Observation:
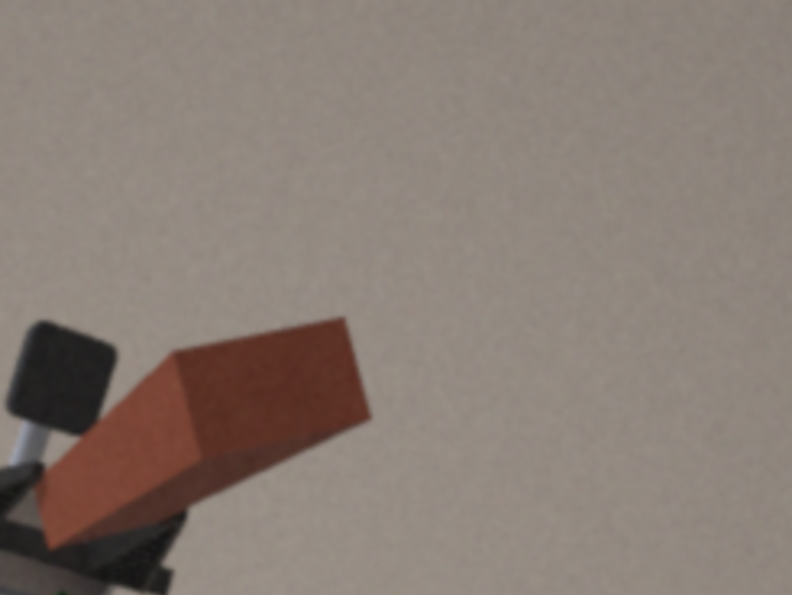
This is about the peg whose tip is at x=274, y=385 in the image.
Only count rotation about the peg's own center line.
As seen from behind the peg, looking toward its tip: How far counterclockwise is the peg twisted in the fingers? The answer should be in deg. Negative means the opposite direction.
-30

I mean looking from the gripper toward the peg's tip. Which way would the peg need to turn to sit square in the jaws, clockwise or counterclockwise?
counterclockwise

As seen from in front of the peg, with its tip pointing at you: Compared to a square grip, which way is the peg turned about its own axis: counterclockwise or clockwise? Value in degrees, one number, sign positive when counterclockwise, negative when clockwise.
30

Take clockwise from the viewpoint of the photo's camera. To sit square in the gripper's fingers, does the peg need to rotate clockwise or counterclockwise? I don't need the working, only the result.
clockwise
